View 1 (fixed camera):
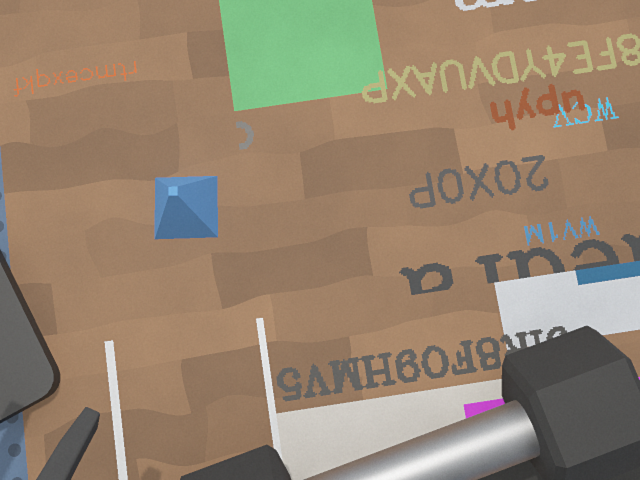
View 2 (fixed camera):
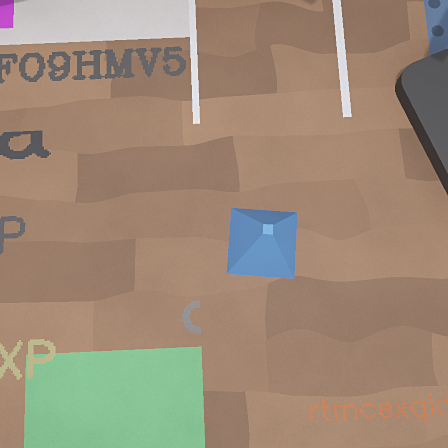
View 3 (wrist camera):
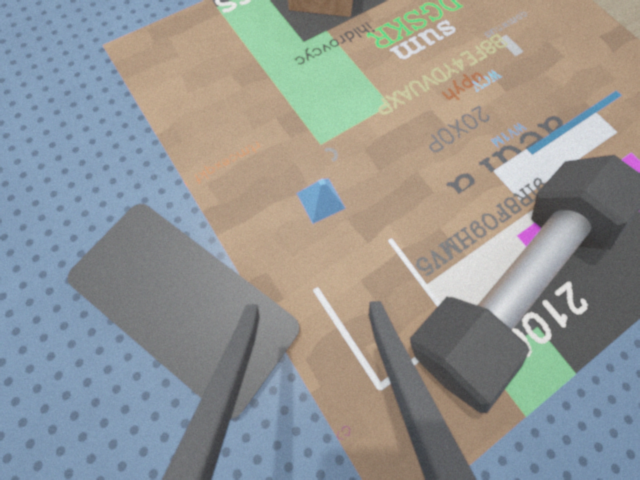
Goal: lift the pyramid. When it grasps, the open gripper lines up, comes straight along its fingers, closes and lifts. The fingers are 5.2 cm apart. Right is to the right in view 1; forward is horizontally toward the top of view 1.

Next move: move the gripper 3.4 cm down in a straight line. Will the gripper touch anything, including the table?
No.
